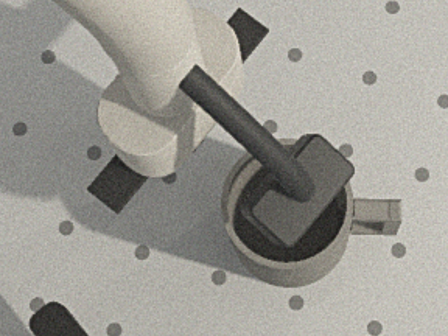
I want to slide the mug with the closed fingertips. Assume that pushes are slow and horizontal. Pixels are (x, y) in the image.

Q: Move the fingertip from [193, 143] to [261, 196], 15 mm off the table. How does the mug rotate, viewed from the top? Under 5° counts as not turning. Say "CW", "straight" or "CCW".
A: straight
